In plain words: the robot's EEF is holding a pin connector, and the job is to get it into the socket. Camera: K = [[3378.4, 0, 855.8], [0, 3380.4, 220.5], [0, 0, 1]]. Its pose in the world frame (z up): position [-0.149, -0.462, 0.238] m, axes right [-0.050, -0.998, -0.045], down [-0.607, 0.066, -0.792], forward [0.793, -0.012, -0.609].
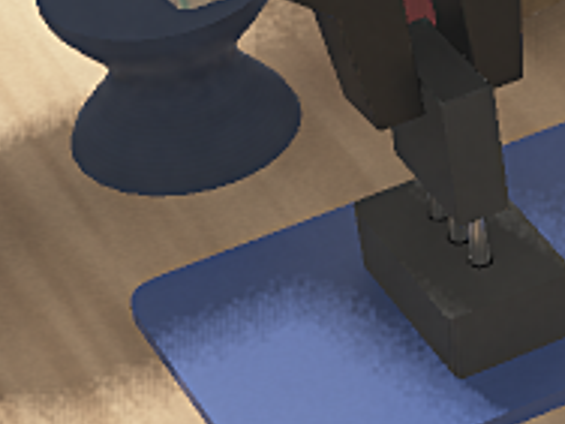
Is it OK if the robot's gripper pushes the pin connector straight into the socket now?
Yes. It's lined up and straight, so slide it straight in.

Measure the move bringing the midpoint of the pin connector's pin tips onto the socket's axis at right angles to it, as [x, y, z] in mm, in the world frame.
[0.2, 0.0, 0.0]

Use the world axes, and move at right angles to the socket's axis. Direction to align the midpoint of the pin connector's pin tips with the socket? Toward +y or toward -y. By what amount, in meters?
0.000 m

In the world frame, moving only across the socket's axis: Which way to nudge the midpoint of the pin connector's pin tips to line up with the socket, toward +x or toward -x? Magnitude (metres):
0.000 m

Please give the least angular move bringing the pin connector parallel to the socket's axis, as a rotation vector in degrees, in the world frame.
[0, 0, 0]

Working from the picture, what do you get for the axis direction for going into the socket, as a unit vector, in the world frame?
[0.00, 0.00, -1.00]

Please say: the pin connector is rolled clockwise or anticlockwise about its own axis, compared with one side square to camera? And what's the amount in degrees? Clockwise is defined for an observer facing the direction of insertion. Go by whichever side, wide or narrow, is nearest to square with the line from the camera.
Anticlockwise, 21°

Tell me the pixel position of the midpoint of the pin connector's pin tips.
[460, 236]

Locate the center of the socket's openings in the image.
[460, 236]

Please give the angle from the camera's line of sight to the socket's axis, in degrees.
53°

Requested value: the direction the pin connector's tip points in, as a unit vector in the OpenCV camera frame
[0.05, 0.79, 0.61]

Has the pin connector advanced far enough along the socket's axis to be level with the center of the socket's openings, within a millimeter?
Yes

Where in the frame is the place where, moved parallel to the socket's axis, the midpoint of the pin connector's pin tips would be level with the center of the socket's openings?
[460, 237]

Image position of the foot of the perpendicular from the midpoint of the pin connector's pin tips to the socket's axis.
[460, 235]
